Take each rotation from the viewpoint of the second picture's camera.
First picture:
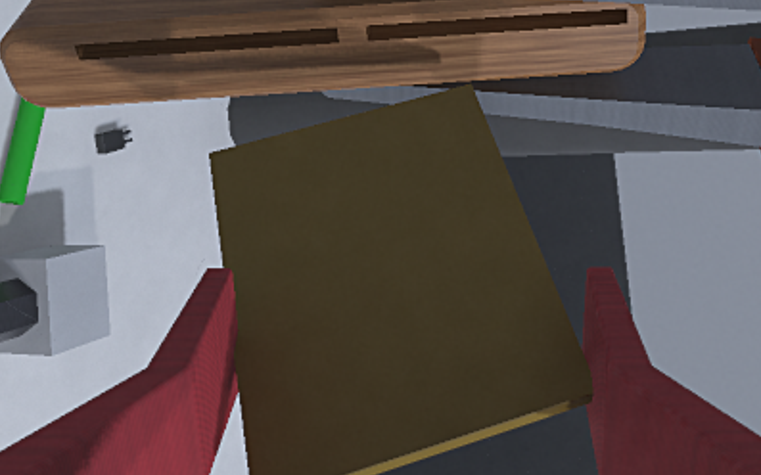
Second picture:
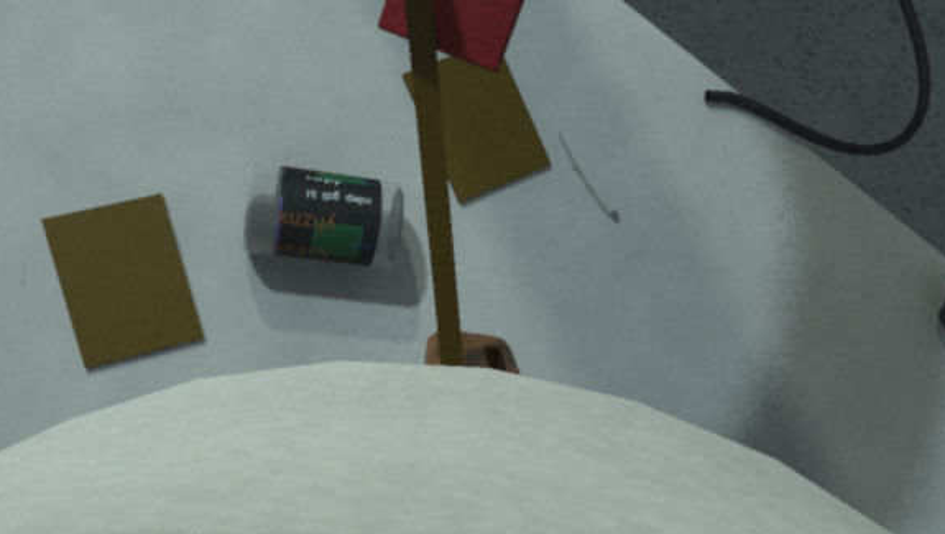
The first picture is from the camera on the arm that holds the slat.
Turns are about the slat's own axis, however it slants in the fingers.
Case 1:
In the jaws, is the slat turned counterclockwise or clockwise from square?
counterclockwise
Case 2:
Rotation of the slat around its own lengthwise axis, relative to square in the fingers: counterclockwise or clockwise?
counterclockwise
